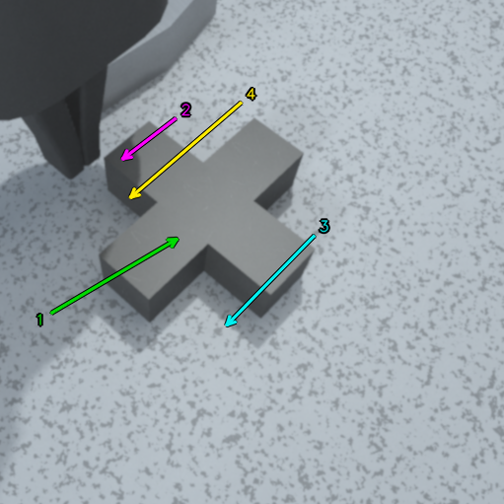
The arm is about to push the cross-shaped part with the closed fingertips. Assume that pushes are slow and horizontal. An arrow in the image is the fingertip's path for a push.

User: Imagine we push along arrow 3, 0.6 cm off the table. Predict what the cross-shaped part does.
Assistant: It slides, and turns clockwise by about 50° (seen from above).
